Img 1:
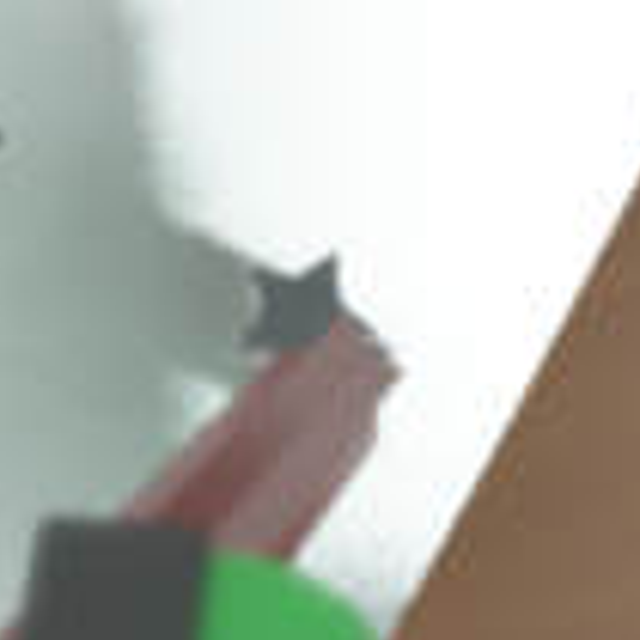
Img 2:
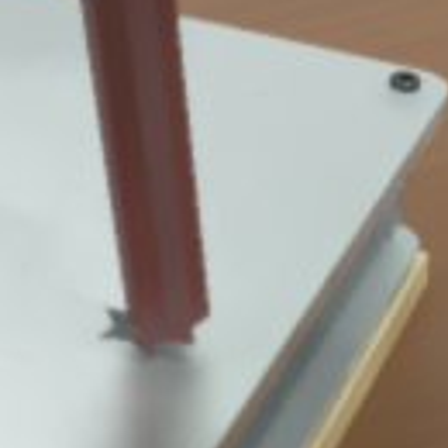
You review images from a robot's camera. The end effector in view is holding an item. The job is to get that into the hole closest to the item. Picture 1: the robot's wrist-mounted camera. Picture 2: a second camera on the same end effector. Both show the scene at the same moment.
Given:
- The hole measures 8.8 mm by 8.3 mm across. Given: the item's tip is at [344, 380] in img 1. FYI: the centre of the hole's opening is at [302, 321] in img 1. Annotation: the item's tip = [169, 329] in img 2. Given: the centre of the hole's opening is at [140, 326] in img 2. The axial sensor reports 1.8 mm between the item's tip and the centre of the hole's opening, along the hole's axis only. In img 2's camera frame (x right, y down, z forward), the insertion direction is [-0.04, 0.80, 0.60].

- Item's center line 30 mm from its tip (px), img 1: [221, 523]
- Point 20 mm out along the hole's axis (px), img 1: [286, 409]
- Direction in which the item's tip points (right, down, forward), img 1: [0.16, -0.42, 0.90]
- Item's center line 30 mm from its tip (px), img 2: [131, 36]
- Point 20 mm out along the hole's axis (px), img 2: [152, 143]
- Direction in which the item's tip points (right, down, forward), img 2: [0.13, 0.80, 0.59]
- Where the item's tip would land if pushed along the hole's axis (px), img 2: [168, 344]
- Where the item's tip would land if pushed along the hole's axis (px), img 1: [345, 372]
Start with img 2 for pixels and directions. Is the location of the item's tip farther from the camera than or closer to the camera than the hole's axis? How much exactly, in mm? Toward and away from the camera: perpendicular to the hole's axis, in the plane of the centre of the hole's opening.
Closer, 2.8 mm
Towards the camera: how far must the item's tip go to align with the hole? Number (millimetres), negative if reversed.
-2.8
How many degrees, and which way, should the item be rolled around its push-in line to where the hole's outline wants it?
23° clockwise.
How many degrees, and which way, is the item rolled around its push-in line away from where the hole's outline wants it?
23° counterclockwise.
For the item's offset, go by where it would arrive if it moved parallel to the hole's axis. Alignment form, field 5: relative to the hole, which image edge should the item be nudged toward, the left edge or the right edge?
Left edge
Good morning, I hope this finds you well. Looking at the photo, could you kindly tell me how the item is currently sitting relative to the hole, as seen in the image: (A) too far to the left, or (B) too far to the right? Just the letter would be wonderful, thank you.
B
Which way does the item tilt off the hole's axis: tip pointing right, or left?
Right
